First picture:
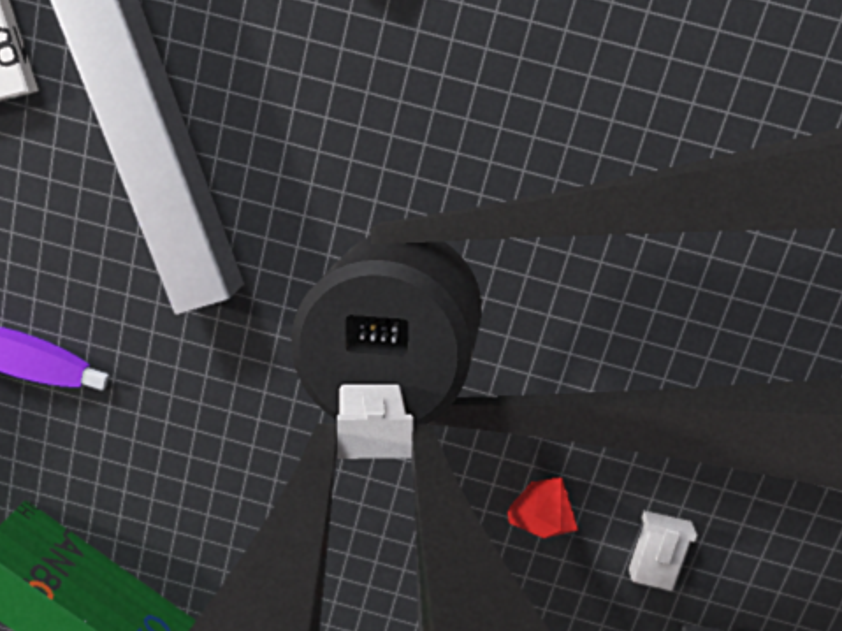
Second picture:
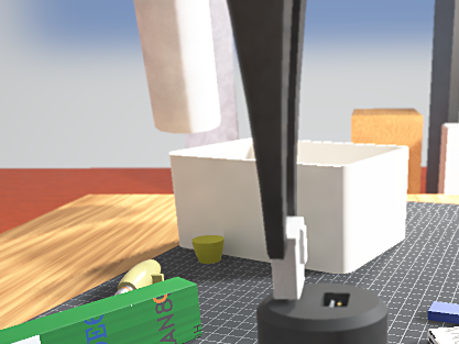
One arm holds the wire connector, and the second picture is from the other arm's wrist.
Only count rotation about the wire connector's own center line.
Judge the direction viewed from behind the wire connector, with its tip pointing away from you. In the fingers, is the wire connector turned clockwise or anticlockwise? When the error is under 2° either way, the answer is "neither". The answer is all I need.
neither
